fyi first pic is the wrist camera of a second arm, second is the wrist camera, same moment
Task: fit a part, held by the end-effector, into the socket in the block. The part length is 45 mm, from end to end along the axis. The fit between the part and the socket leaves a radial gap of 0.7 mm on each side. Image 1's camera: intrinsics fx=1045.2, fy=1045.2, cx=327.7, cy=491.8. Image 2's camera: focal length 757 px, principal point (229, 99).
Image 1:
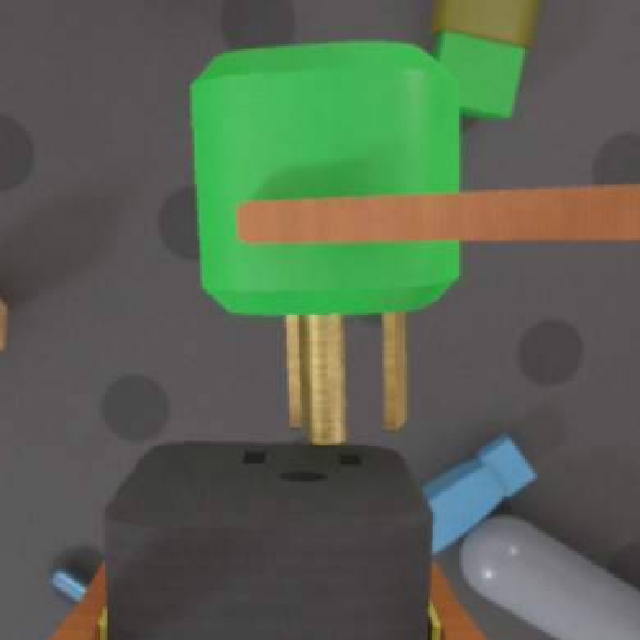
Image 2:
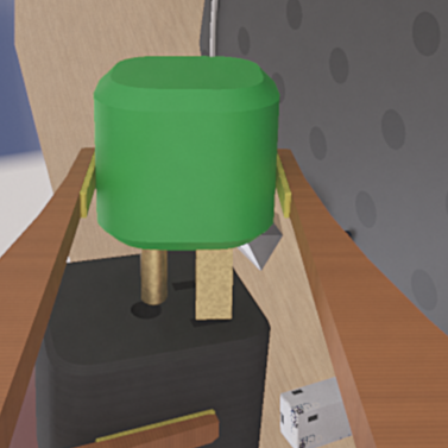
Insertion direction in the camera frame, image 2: [-0.07, 0.95, 0.32]

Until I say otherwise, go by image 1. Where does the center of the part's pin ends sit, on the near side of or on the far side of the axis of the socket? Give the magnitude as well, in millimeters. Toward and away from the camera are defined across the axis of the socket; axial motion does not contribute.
Far side, 0.5 mm

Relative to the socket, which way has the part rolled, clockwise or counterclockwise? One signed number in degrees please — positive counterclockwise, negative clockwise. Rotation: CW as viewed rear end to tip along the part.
-17.1

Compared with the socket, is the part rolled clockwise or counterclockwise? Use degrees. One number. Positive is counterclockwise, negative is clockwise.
-17.1
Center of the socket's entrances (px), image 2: (175, 305)
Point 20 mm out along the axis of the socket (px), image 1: (305, 308)
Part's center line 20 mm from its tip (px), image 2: (186, 202)
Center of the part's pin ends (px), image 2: (185, 299)
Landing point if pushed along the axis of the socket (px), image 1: (338, 466)
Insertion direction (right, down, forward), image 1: [-0.02, 0.97, 0.23]
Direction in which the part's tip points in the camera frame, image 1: [0.03, 0.97, 0.26]

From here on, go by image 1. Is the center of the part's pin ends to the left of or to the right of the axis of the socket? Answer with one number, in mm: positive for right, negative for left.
4.6

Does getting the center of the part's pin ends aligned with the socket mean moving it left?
Yes
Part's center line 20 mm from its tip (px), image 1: (334, 274)
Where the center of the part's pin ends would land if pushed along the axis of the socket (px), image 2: (184, 318)
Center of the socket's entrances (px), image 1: (302, 466)
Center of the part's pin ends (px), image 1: (339, 434)
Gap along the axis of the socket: 4.2 mm

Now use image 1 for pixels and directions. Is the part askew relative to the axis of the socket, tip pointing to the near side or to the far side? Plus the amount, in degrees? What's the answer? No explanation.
Far side, 1.4°
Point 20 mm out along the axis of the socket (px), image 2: (180, 213)

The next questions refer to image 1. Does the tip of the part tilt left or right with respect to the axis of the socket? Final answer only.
Right

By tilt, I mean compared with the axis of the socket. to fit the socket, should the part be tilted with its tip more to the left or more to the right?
left

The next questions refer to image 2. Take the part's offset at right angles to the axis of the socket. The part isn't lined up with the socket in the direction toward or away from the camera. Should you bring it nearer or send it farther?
Farther

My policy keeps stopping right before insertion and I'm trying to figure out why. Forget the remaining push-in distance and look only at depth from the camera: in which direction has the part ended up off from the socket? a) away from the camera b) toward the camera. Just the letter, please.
b
